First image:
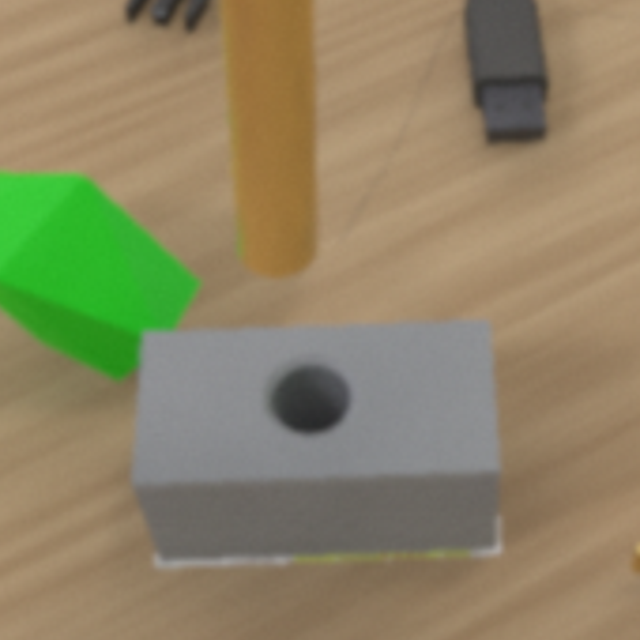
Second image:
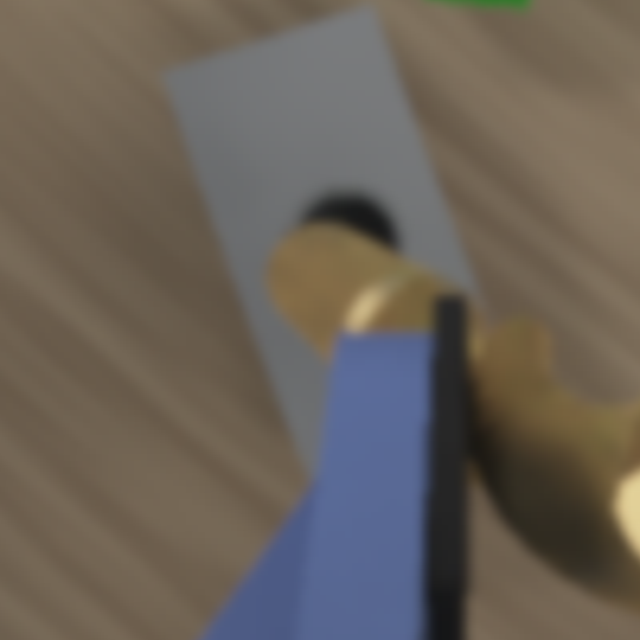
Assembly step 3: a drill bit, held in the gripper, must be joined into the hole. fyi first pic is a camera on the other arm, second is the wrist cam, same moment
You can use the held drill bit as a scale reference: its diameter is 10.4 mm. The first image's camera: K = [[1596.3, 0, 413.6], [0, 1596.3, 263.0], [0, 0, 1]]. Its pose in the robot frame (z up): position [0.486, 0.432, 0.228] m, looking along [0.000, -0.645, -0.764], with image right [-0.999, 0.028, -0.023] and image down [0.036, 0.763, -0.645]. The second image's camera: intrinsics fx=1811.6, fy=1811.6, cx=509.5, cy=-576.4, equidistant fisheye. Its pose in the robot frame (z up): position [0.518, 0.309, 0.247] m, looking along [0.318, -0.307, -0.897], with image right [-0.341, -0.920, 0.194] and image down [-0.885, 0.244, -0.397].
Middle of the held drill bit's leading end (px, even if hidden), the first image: (278, 253)
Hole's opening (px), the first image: (310, 395)
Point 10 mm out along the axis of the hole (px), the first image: (305, 361)
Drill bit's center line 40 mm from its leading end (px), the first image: (267, 11)
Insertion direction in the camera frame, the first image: [0.02, 0.56, 0.83]
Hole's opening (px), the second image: (347, 245)
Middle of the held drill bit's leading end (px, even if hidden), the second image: (320, 275)
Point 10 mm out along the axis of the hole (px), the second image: (347, 251)
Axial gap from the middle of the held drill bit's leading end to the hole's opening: 42 mm
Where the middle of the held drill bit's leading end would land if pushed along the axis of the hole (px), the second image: (322, 243)
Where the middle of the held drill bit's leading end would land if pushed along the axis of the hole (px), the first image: (303, 411)
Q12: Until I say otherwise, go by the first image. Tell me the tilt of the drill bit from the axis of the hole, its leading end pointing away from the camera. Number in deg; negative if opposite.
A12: -7
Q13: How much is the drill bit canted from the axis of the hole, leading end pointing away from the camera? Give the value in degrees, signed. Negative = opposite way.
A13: -7
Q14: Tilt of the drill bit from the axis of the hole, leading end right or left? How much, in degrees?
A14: Left, 4 degrees
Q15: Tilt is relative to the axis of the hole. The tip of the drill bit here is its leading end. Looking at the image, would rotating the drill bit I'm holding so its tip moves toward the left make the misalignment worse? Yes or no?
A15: Yes
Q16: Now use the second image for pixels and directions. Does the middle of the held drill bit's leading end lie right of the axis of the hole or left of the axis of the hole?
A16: Left
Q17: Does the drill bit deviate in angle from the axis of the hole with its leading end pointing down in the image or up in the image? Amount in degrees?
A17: Up, 1 degree
